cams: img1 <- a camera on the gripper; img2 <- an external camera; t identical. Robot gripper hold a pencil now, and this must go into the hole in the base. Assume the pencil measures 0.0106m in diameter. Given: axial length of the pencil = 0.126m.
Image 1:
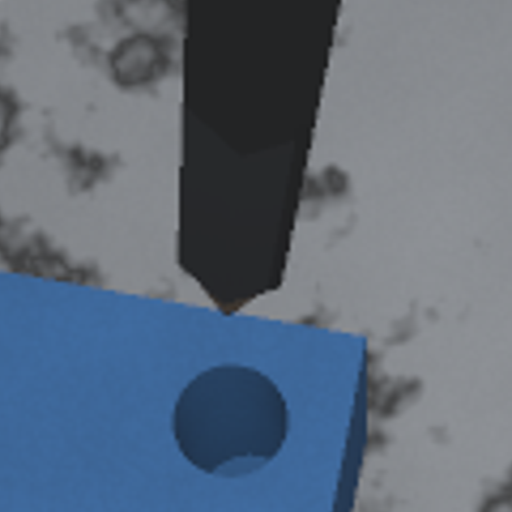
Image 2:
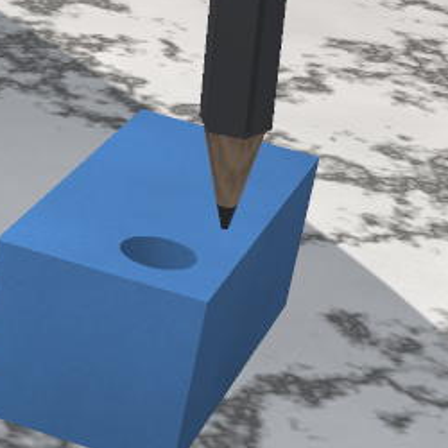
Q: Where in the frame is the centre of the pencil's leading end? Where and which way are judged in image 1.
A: (227, 310)
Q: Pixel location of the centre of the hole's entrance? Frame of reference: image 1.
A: (230, 420)
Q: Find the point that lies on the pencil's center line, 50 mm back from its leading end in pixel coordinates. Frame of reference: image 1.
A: (257, 69)
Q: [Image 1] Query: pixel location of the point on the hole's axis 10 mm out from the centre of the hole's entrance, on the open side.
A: (221, 382)
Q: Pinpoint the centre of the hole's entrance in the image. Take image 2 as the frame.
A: (158, 252)
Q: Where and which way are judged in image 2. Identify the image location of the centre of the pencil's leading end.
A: (224, 227)
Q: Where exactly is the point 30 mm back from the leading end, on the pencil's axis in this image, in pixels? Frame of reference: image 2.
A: (243, 38)
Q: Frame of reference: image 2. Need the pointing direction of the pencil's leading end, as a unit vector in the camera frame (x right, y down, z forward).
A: [-0.02, 0.87, 0.50]
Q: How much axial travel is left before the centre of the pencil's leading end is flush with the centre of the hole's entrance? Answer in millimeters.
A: 6.1 mm
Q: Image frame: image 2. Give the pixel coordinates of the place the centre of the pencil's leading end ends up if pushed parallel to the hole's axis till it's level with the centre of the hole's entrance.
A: (216, 265)
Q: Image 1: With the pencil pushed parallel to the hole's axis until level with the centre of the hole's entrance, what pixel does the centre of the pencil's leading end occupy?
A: (232, 336)
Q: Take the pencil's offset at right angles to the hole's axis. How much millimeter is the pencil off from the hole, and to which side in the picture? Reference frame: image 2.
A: 8.7 mm to the right
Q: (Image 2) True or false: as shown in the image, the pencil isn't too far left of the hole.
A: True
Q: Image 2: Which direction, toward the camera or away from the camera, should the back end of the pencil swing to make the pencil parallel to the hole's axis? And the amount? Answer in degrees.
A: Away, 7 degrees
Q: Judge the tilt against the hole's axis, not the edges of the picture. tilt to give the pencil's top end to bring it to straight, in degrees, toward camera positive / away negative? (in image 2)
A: -7°
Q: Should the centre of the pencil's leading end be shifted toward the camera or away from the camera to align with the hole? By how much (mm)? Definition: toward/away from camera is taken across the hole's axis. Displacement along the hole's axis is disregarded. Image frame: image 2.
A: Away, 0.3 mm
